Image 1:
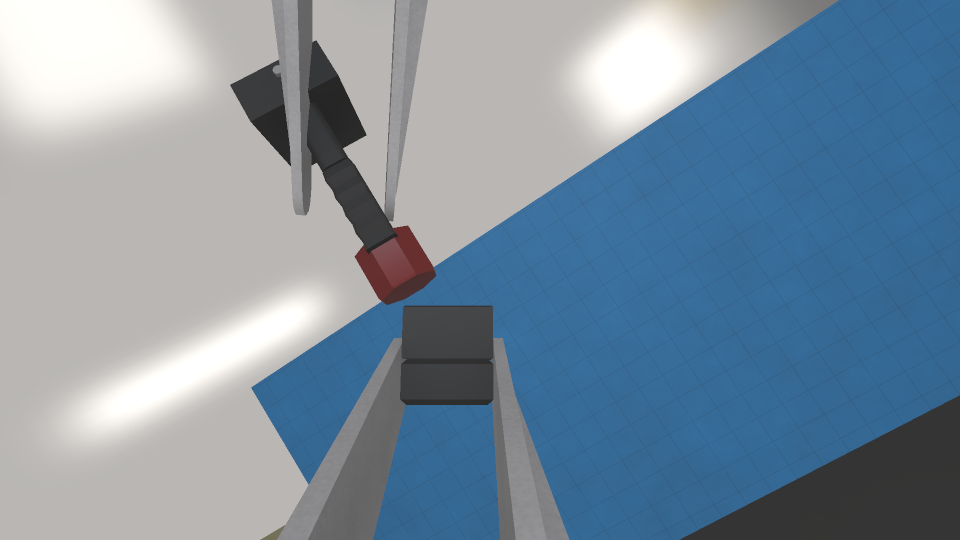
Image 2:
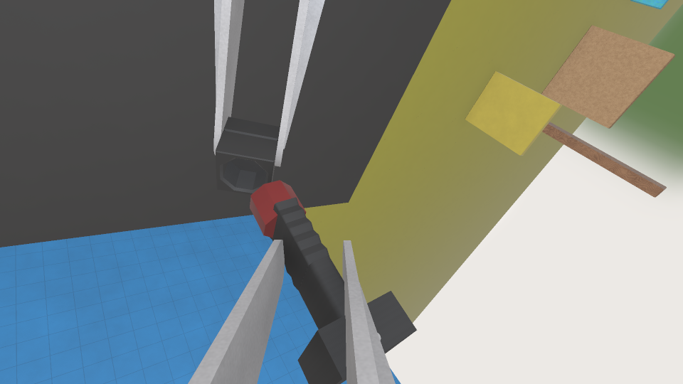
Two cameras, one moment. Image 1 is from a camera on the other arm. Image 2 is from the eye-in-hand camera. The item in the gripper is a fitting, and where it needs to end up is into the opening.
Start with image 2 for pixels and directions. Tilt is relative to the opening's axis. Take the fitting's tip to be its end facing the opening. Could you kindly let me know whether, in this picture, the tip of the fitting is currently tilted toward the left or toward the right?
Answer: The tip is tilted toward the left.
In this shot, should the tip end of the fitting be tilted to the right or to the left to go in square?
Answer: It should be tilted to the right.
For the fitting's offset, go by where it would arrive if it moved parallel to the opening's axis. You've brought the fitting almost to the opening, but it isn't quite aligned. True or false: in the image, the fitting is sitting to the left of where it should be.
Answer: False
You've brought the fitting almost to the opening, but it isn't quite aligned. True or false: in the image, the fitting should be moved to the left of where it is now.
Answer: True
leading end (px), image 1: (410, 288)
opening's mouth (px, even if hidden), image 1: (450, 310)
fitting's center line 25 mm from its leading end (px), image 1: (367, 216)
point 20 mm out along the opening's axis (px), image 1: (451, 240)
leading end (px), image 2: (269, 195)
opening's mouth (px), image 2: (244, 176)
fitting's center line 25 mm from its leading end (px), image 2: (296, 244)
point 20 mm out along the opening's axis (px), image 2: (233, 214)
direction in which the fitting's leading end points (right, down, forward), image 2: [-0.50, -0.74, 0.45]
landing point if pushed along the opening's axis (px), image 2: (271, 183)
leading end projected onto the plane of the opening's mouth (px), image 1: (409, 311)
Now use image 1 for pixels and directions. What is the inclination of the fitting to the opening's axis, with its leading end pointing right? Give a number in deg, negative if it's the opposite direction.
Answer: 31
